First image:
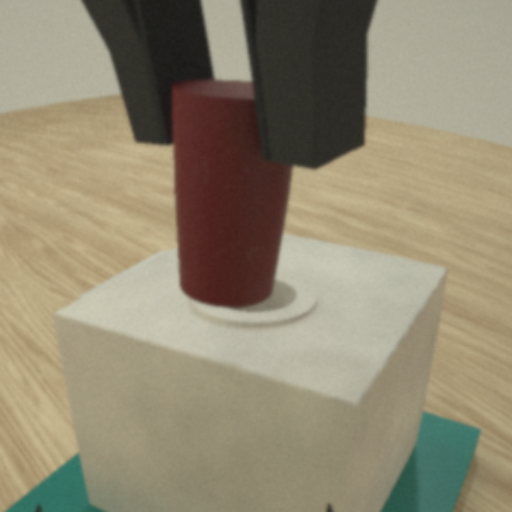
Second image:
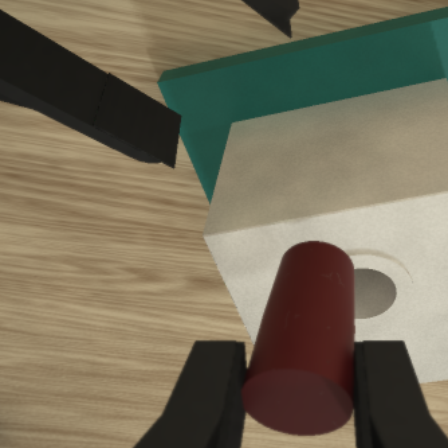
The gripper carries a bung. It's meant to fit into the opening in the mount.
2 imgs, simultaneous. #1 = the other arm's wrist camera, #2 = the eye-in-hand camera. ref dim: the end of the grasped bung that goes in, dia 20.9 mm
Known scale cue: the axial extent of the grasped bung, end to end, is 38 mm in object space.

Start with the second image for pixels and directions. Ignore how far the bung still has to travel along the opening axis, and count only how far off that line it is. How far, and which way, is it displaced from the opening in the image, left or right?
11.4 mm left
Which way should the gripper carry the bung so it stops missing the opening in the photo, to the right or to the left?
It should carry it to the right.
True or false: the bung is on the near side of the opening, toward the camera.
True
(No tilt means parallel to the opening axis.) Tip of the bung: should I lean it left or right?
Left.
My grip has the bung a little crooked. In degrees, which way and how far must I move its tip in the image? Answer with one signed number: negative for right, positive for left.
5.8°
